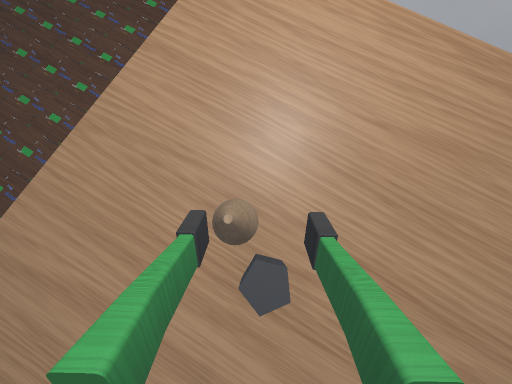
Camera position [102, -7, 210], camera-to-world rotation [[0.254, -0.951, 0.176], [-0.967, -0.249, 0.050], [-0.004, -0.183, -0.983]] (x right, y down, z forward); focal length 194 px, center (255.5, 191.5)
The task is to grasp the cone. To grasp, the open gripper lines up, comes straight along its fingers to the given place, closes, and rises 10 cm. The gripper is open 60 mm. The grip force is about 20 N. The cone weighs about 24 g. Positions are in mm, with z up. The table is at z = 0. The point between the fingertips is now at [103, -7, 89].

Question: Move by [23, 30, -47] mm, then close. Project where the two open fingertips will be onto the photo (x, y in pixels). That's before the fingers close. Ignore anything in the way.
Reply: [196, 192] and [264, 193]

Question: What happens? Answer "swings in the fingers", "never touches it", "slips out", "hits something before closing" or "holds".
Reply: slips out

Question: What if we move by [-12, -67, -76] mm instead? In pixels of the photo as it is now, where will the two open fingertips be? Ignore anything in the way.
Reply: [289, 257] and [351, 258]

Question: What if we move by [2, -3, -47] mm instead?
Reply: [225, 225] and [295, 226]

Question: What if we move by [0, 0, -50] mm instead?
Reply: [222, 227] and [291, 228]

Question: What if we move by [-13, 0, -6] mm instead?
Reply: [203, 247] and [299, 249]

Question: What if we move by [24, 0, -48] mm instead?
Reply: [229, 199] and [297, 200]

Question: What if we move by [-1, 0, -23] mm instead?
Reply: [215, 228] and [297, 229]

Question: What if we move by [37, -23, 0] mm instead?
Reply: [258, 179] and [352, 181]
